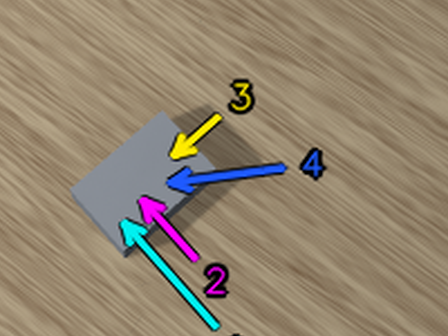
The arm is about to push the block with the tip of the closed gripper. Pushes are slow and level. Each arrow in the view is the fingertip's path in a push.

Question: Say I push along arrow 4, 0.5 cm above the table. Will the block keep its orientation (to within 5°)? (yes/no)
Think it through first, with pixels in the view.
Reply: The push goes from [282, 168] to [171, 182].
In the view, it goes mostly left.
The center of mass is at [143, 184].
The push's line passes through the center of mass.
Pushing left, through the center of mass, slides it with almost no turn.
Answer: yes
